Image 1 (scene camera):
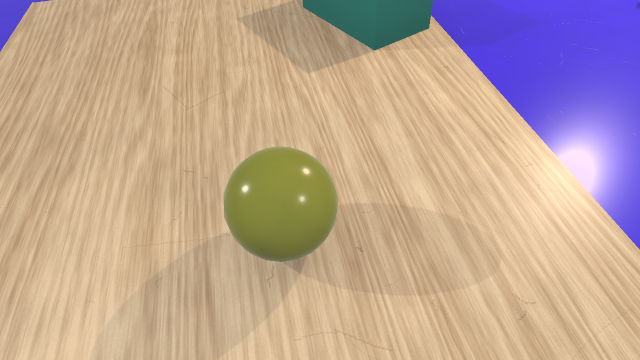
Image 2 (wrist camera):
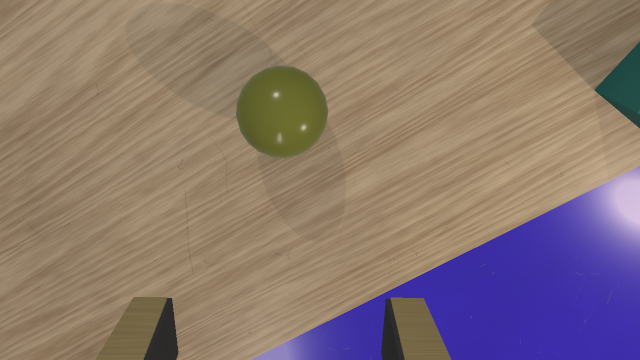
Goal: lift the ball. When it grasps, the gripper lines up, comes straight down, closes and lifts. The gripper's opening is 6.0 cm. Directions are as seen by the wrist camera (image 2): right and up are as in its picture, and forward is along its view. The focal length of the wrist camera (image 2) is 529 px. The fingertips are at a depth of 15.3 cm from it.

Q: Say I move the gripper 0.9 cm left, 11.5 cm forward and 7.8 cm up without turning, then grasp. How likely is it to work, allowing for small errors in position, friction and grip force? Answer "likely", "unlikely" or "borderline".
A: likely

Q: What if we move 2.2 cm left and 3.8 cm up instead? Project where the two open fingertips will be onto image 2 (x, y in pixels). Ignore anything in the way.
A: [98, 193] and [307, 195]

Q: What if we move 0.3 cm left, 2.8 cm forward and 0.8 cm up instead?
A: [187, 278] and [363, 279]

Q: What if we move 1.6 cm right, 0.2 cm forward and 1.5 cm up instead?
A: [232, 273] and [436, 274]

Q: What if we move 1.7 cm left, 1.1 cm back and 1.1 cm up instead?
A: [101, 294] and [326, 294]
